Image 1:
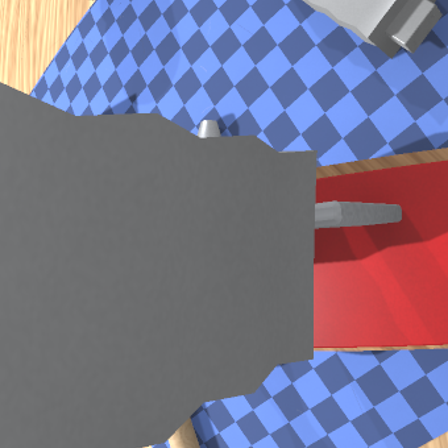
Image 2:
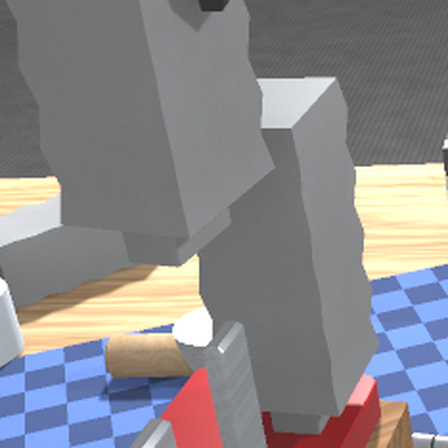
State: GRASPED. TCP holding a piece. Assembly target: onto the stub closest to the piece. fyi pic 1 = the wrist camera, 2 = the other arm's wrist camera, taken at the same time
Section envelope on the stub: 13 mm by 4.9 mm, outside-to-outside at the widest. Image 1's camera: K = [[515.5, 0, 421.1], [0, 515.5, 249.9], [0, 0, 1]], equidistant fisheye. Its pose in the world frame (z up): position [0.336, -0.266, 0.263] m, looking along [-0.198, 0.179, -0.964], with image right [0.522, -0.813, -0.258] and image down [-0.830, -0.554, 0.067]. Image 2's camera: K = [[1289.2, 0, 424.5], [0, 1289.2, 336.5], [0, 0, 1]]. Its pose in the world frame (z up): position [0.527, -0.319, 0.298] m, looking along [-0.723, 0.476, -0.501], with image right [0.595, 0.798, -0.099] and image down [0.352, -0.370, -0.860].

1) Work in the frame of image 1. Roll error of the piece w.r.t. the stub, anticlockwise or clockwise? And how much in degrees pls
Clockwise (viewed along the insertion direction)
clockwise, 8°
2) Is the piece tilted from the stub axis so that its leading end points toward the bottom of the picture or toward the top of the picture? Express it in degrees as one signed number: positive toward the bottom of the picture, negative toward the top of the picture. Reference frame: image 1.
0
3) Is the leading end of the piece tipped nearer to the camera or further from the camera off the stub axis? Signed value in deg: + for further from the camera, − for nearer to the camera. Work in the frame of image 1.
0
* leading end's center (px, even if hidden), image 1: (255, 246)
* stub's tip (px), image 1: (310, 215)
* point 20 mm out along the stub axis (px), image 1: (256, 216)
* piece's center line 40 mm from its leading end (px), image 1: (59, 268)
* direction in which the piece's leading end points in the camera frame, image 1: [0.26, -0.07, 0.96]
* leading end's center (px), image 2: (181, 242)
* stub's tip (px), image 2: (221, 333)
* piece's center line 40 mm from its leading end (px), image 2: (139, 48)
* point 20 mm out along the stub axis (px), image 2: (204, 247)
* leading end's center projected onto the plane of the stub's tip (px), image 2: (200, 331)
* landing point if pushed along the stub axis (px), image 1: (311, 239)
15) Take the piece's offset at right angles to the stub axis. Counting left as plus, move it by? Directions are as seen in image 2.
-4 mm
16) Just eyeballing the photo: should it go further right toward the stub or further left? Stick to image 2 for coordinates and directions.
It should go further right.
